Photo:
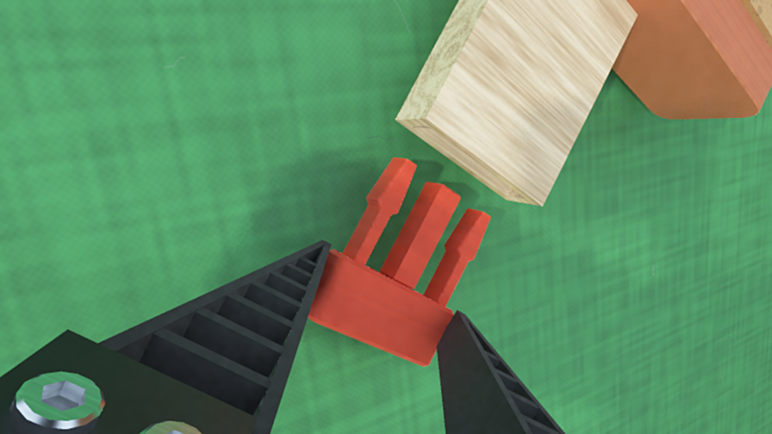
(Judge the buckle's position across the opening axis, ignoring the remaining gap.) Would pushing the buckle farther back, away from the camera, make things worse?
Yes
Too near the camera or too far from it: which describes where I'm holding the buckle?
Too far from it.
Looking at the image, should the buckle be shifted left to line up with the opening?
No
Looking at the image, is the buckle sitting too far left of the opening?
Yes
